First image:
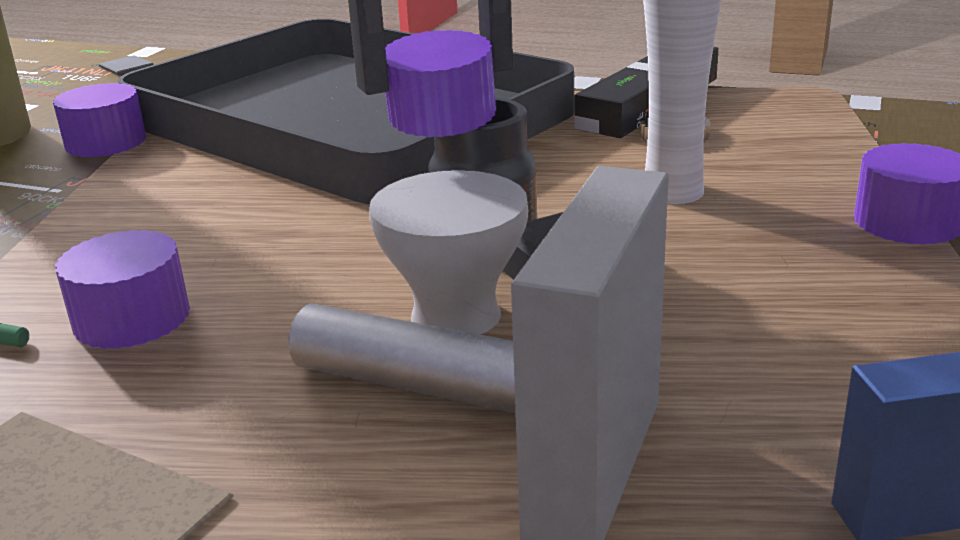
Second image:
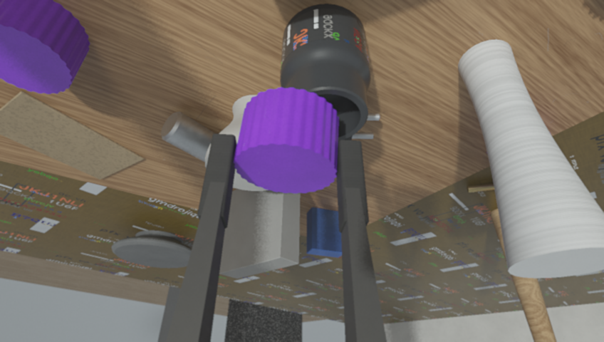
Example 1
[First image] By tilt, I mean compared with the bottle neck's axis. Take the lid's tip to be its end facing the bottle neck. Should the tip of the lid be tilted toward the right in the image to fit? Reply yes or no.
no
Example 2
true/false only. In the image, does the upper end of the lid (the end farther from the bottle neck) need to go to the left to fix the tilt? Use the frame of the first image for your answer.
false
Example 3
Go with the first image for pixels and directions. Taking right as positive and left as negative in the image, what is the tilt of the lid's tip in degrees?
2°
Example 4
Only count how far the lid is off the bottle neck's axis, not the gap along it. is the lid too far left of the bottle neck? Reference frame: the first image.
yes
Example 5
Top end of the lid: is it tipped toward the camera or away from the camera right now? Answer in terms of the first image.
toward
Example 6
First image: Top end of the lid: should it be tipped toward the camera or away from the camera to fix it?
away
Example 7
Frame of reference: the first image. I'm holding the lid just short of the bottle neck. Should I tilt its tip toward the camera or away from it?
Toward the camera.
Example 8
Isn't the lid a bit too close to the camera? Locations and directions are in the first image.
Yes
